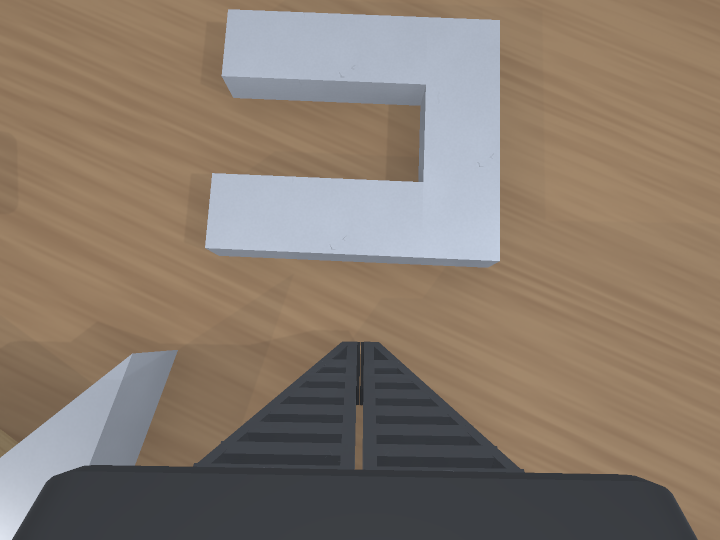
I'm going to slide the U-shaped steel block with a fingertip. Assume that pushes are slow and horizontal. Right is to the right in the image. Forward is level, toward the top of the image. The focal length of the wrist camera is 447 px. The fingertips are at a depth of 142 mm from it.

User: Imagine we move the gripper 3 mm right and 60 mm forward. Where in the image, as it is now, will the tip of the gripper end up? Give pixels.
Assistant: (368, 168)

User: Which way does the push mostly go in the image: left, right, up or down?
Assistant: up

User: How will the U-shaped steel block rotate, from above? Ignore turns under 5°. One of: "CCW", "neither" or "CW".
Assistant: neither
